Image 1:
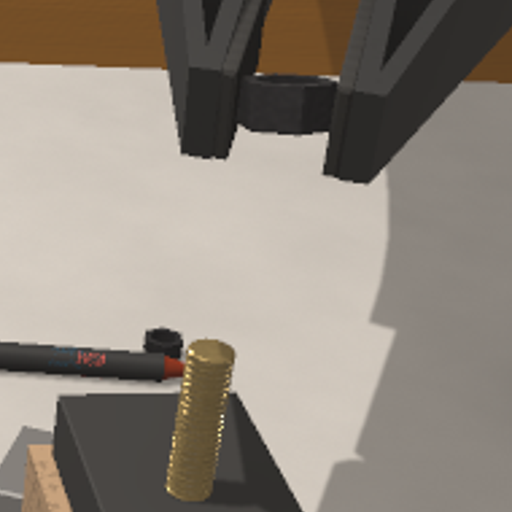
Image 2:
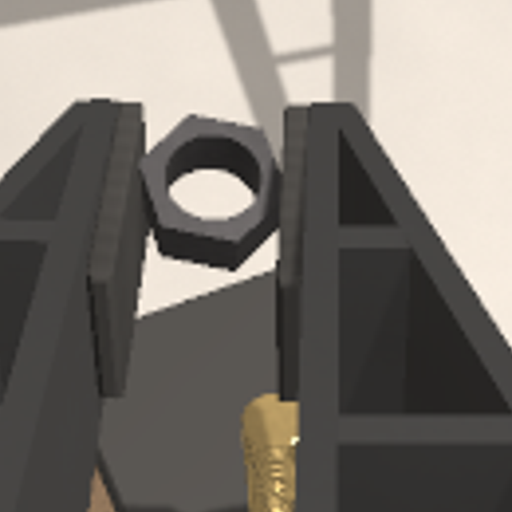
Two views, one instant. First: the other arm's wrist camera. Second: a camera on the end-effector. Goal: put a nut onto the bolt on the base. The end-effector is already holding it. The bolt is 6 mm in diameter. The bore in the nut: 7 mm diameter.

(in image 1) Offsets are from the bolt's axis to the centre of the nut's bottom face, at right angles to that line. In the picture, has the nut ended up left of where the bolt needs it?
No
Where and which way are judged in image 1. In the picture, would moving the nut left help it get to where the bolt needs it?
Yes
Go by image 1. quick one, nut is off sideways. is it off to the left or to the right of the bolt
to the right
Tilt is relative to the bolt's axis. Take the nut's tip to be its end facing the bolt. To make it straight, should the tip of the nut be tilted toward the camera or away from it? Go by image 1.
The tip should be tilted 10° away from the camera.
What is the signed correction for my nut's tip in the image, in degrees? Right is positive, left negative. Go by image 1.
-6°
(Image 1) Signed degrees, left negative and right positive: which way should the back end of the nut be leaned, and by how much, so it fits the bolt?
+6°
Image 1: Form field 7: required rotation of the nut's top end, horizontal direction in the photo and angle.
Right, 6°
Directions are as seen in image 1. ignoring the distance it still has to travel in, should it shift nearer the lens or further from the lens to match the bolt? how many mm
further from the lens, 1 mm
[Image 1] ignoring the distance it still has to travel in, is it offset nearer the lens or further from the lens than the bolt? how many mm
nearer the lens, 1 mm
